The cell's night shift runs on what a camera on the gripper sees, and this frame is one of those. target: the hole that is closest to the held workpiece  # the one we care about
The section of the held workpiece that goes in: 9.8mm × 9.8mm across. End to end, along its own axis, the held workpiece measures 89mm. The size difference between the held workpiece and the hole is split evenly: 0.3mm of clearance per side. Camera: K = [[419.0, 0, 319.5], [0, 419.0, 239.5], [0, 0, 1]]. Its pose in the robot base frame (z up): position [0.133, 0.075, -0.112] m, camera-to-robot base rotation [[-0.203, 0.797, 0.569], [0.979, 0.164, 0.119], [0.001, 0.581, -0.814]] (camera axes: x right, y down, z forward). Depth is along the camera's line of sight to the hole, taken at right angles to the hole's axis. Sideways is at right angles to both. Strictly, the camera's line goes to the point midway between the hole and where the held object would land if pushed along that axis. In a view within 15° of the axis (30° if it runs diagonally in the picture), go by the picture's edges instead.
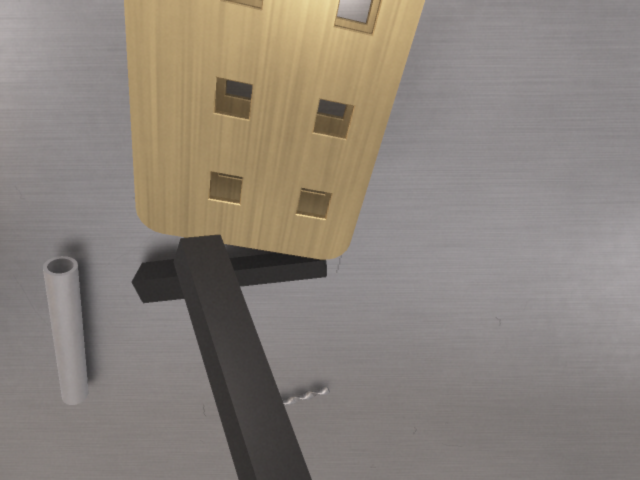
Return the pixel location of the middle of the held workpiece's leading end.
(196, 246)
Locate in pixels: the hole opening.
(225, 188)
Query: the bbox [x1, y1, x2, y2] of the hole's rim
[208, 171, 242, 204]
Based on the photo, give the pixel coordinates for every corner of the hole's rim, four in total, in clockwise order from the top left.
(210, 171), (242, 177), (239, 204), (208, 199)
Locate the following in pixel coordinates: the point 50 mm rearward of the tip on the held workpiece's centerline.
(266, 455)
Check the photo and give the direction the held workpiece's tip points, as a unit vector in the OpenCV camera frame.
[-0.40, -0.80, 0.44]
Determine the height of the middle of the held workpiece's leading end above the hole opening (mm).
41.8 mm
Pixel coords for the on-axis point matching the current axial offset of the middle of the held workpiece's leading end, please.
(195, 267)
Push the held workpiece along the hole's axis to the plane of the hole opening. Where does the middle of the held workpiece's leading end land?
(226, 171)
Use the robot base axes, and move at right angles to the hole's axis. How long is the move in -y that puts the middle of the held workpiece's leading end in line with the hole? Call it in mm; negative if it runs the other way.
0.0
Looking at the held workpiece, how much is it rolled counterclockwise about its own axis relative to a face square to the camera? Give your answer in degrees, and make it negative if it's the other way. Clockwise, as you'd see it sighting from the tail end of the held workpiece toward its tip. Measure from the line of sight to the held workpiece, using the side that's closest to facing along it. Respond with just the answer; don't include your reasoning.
-21
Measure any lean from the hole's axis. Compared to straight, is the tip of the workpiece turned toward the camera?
Yes
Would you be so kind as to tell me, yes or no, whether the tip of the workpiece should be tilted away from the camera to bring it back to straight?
Yes
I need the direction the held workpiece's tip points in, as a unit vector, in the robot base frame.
[-0.30, -0.47, -0.83]
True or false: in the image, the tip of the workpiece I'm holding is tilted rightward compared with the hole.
False
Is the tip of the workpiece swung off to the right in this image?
No.
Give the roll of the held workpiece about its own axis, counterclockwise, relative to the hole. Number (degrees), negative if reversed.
-9
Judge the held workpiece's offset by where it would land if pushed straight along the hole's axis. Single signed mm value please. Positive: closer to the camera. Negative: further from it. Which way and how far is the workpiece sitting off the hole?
6.4
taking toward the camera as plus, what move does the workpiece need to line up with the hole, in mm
-6.4 mm
